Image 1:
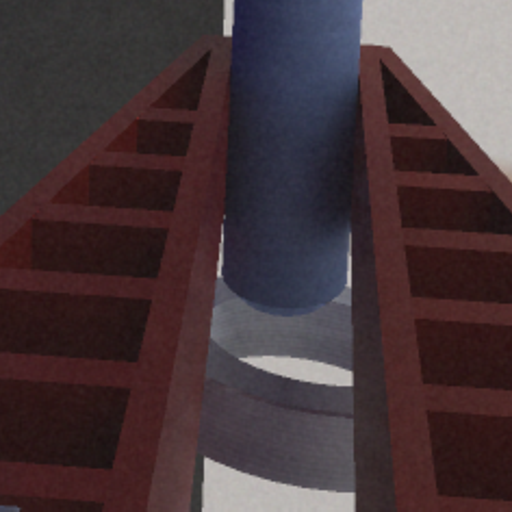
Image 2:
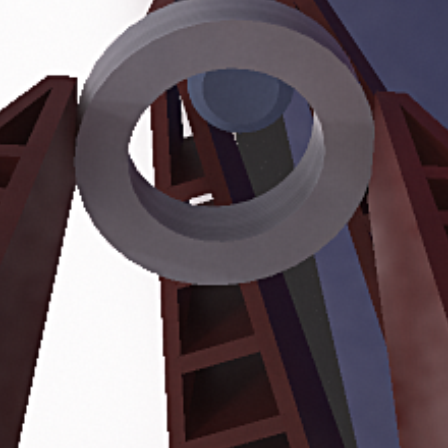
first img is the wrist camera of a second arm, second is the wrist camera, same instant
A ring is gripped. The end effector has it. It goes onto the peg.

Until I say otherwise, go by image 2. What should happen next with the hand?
Swing the ring's rear end 8 degrees to the left and 8 degrees nearer to the camera, pivoting on its leading end. Then push it straight on.
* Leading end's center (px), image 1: (313, 336)
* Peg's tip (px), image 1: (283, 292)
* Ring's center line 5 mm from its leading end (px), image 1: (306, 384)
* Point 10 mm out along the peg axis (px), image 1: (278, 380)
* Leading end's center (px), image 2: (220, 124)
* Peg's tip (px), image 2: (240, 88)
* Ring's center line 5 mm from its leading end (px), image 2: (224, 147)
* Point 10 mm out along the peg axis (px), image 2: (240, 122)
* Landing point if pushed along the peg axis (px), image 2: (220, 113)
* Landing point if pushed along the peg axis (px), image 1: (314, 306)
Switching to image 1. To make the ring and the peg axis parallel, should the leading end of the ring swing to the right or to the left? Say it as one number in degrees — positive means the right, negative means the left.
-5
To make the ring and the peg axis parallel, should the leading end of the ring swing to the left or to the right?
Left
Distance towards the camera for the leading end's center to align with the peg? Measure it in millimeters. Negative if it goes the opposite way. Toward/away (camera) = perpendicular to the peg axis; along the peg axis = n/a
-2.2
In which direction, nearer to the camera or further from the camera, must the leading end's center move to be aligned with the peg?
Further
